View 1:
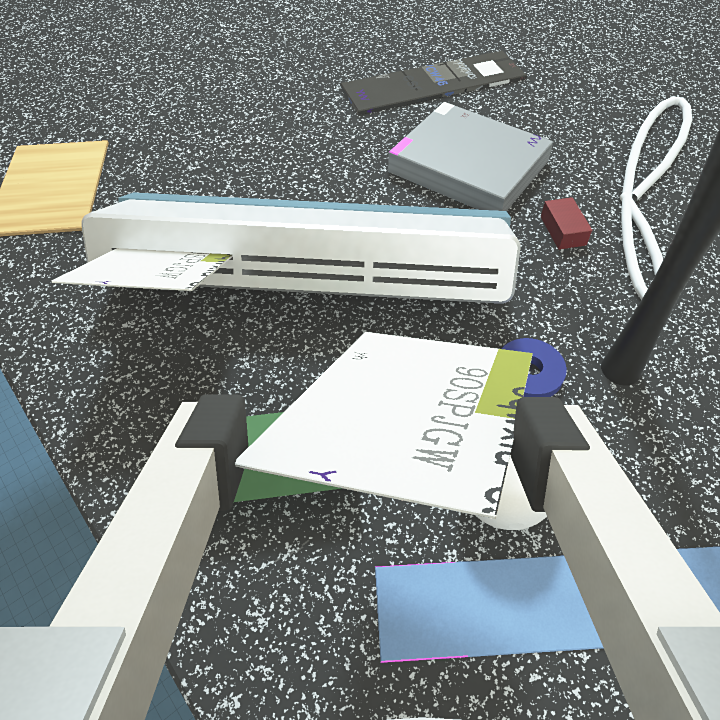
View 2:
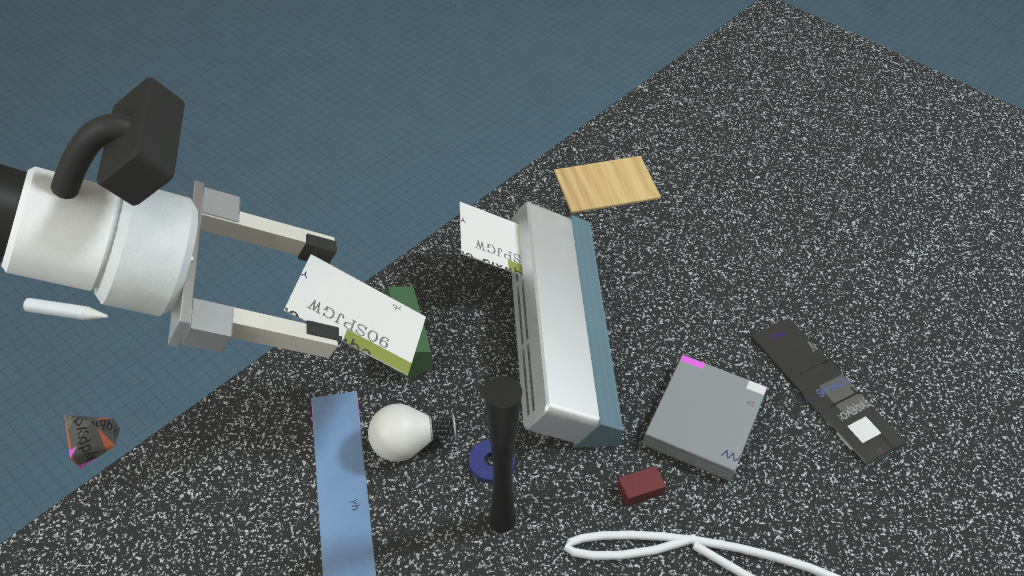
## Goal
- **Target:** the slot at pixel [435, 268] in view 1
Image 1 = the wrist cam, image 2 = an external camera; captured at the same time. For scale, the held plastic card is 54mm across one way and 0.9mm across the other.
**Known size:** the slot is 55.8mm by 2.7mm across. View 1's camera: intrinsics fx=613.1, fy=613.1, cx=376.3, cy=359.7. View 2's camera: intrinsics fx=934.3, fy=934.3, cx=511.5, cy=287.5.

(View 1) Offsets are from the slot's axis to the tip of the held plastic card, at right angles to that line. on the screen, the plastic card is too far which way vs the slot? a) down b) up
a

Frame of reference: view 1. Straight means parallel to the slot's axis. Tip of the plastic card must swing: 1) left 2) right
1

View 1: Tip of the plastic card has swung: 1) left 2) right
2

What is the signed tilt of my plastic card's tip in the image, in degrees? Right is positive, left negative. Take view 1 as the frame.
14°

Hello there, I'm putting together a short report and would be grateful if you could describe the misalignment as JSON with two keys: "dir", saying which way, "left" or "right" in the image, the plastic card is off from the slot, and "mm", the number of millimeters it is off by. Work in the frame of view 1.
{"dir": "right", "mm": 1}
